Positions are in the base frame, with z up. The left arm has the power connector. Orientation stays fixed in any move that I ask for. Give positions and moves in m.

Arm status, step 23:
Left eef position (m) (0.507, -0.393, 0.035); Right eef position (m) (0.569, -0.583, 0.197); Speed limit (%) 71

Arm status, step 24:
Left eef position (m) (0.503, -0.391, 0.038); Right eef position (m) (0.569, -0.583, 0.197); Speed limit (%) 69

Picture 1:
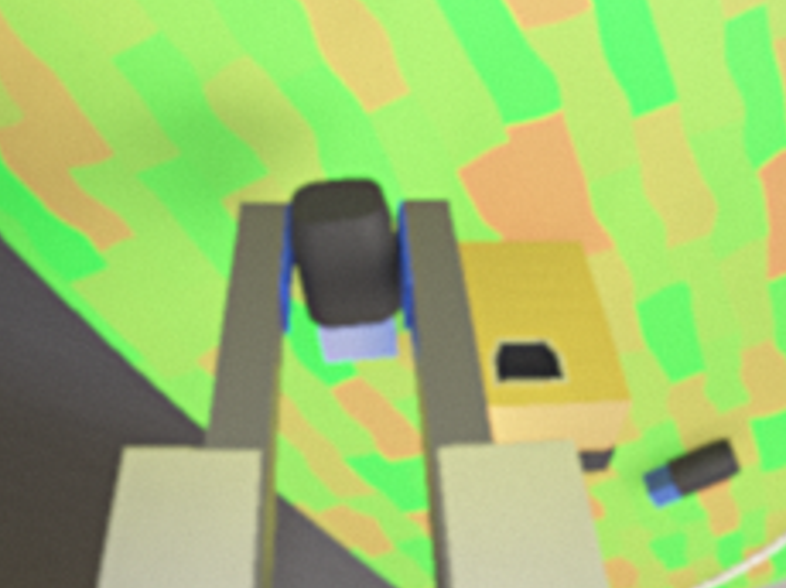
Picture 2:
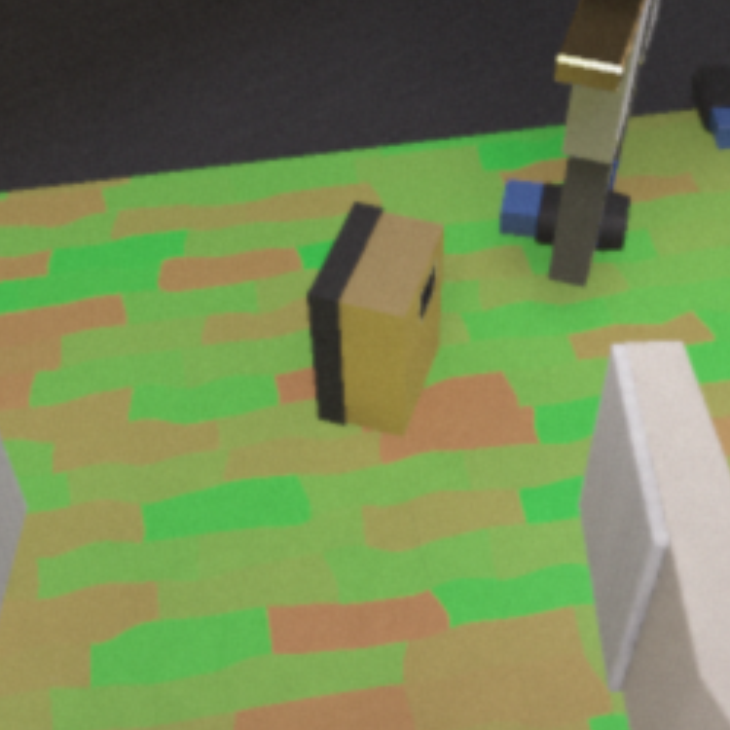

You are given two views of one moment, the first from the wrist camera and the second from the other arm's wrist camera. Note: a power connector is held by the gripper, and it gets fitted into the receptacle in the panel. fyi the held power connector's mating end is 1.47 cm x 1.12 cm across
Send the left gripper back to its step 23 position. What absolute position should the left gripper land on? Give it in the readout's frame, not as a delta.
(0.507, -0.393, 0.035)
